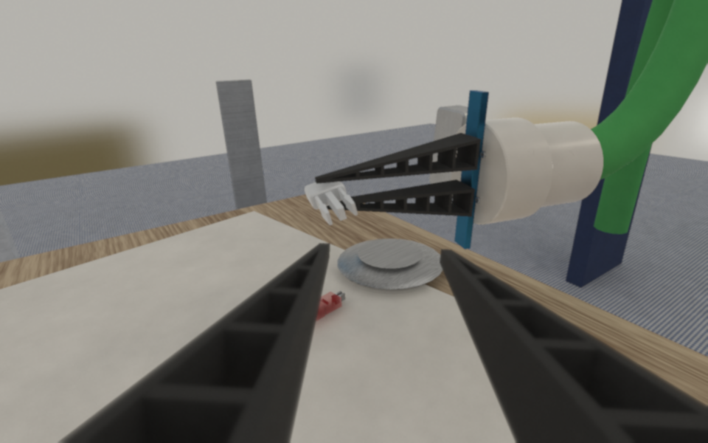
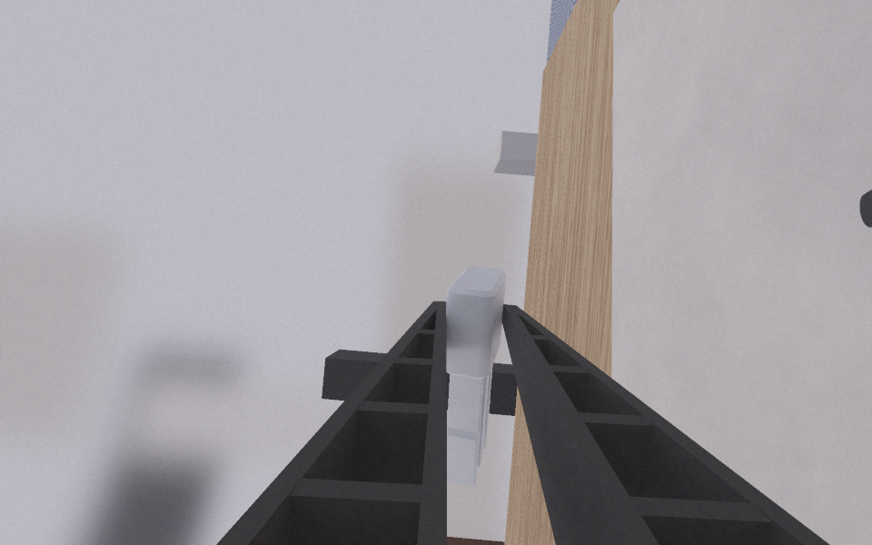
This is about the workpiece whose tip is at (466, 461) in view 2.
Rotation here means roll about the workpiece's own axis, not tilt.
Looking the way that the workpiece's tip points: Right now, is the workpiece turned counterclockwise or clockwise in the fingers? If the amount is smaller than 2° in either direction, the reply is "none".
clockwise
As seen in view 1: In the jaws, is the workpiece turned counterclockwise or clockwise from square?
counterclockwise
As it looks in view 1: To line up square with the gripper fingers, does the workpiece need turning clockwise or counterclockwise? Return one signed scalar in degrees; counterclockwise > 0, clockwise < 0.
-14
